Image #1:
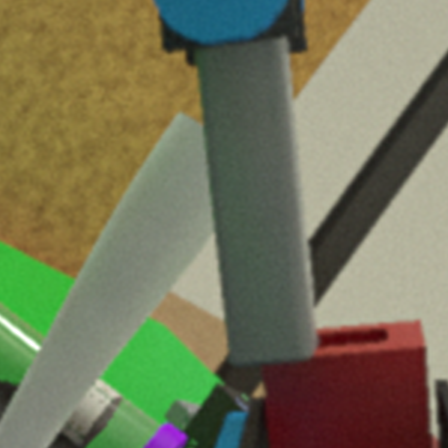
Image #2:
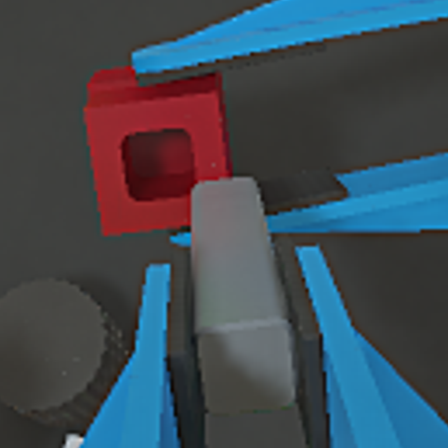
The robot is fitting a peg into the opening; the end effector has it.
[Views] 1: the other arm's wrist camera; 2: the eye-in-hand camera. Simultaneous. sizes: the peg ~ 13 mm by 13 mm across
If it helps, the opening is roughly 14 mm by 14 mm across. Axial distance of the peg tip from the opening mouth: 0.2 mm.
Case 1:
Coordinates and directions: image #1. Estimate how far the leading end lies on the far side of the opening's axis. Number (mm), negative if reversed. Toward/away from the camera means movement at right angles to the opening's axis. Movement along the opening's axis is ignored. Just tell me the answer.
-10.9
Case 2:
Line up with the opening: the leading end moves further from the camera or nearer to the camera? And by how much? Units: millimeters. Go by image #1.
further, 10.9 mm
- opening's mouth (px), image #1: (346, 338)
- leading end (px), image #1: (275, 356)
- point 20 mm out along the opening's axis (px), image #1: (335, 219)
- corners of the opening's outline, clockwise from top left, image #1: (309, 334), (388, 327), (388, 342), (301, 349)
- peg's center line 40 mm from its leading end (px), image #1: (247, 99)
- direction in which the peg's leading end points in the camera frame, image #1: [0.10, 0.97, 0.23]
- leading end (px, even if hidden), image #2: (227, 210)
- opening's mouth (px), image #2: (159, 165)
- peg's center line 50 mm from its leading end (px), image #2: (238, 302)
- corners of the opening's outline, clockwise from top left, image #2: (118, 134), (190, 125), (199, 195), (128, 203)
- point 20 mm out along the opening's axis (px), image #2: (155, 191)
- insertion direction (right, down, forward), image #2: [0.01, -0.31, 0.95]
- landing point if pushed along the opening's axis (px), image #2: (227, 209)
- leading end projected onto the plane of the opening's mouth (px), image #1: (275, 357)
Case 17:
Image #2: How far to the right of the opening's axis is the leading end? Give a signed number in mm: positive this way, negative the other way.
13.4
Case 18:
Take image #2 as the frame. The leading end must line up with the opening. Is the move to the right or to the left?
left
